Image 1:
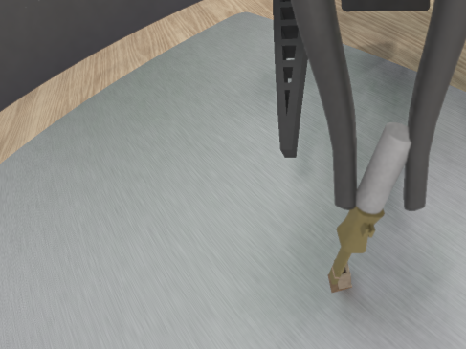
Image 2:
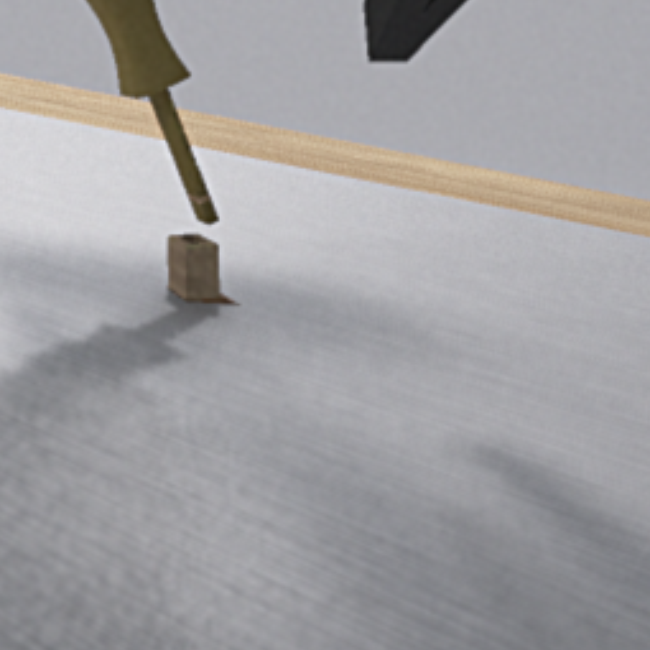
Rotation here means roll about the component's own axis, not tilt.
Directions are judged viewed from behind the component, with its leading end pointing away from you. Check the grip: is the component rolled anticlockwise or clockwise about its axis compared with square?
Anticlockwise
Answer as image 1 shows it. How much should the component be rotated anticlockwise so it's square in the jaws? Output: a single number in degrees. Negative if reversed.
-17
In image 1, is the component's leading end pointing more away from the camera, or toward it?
Away
